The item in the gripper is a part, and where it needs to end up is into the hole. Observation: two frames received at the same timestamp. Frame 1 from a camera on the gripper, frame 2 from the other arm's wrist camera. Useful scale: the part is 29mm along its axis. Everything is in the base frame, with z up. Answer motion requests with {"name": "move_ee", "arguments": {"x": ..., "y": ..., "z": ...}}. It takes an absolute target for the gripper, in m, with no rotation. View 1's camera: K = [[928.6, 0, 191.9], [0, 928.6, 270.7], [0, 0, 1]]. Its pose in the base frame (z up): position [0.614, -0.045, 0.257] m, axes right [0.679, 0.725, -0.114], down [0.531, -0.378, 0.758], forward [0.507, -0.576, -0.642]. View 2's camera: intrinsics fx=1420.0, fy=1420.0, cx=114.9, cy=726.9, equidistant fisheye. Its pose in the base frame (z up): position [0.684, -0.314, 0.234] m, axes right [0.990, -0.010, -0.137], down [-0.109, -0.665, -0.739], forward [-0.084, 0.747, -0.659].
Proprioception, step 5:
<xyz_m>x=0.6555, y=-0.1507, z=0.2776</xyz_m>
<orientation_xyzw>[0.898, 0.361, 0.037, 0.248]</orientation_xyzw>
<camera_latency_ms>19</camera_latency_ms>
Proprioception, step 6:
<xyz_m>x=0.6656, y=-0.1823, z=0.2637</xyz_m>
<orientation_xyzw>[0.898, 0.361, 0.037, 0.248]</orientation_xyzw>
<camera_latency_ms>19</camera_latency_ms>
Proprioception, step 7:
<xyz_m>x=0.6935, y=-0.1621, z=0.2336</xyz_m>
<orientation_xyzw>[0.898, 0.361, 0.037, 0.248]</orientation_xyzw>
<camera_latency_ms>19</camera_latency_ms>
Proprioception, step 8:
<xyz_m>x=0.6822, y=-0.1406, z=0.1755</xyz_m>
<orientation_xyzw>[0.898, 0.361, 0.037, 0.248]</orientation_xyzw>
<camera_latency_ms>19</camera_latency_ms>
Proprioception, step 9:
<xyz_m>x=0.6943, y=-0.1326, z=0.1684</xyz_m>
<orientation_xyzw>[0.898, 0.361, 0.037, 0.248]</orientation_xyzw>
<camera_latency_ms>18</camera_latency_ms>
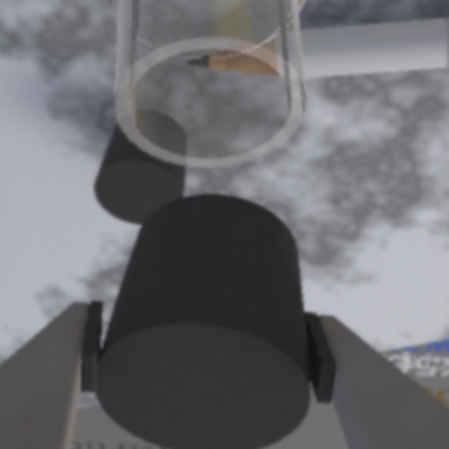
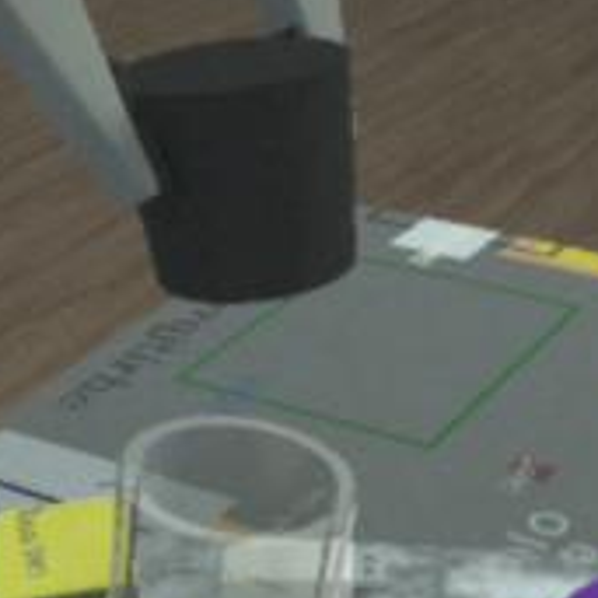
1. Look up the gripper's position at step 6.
x=0.6656, y=-0.1823, z=0.2637
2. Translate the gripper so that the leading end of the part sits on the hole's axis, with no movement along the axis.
{"name": "move_ee", "arguments": {"x": 0.6952, "y": -0.1338, "z": 0.1682}}
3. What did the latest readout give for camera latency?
18 ms
